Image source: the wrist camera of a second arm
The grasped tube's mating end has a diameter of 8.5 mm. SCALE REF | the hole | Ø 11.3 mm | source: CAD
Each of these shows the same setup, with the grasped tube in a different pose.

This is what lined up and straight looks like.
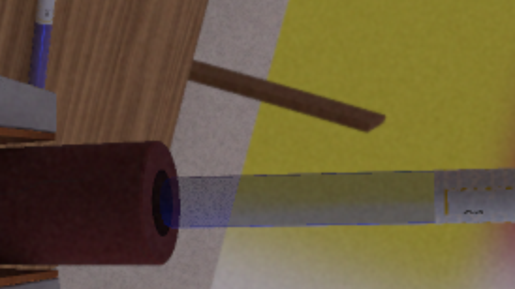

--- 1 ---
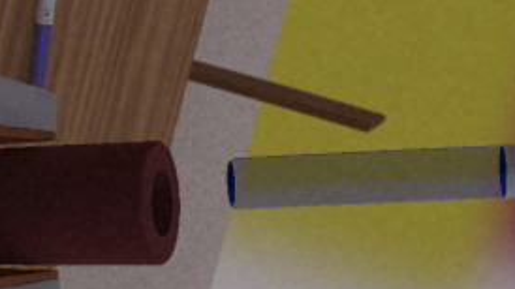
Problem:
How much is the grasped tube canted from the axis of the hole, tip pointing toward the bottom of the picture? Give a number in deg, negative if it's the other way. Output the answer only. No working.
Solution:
1
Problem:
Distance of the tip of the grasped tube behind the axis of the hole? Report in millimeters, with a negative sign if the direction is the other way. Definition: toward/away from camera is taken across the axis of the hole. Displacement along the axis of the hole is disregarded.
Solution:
-0.7
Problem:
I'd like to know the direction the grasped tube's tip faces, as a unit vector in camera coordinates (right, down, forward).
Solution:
[-0.99, 0.04, 0.12]

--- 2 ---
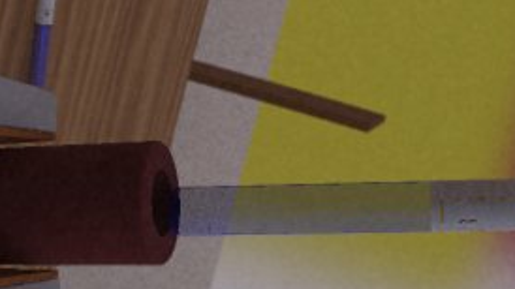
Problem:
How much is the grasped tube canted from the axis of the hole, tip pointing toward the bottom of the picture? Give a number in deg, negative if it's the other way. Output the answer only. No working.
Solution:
0
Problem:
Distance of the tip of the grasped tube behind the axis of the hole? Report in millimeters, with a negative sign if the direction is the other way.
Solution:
6.5
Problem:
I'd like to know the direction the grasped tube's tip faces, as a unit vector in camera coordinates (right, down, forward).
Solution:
[-0.98, 0.02, 0.18]
